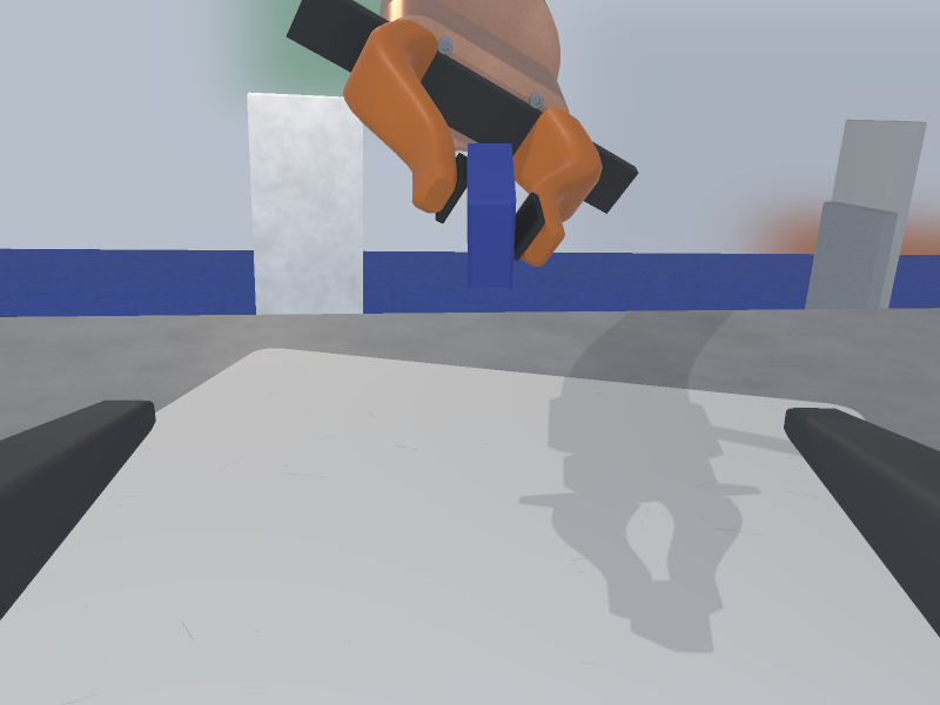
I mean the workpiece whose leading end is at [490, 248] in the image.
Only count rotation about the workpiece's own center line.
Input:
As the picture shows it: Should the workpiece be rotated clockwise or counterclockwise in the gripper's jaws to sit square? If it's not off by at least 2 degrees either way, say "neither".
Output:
clockwise
